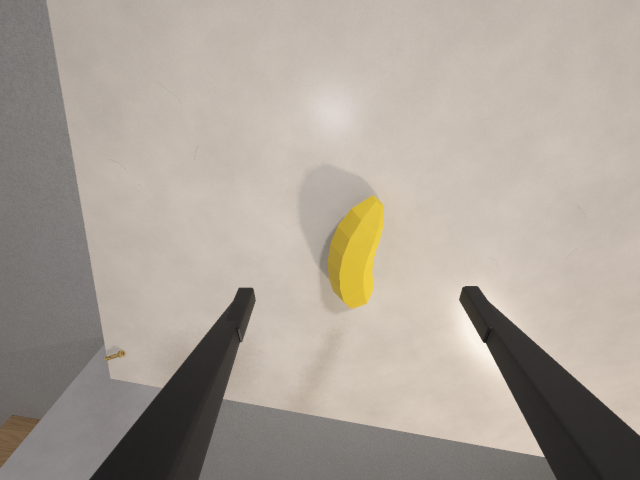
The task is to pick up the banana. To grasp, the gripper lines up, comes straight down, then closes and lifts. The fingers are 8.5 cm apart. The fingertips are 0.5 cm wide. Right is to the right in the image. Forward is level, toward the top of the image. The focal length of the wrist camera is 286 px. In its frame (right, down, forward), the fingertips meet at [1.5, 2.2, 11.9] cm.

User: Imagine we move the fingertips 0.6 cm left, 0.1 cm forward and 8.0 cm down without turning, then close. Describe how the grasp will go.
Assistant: It slips out as the fingers close.

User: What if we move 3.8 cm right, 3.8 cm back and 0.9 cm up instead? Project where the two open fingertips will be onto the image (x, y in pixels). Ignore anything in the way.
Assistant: [342, 372] and [533, 374]

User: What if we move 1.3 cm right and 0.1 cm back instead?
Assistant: [284, 297] and [490, 296]

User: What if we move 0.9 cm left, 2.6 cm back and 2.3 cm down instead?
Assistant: [253, 303] and [413, 302]

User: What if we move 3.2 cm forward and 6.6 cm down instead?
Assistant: [275, 172] and [427, 169]
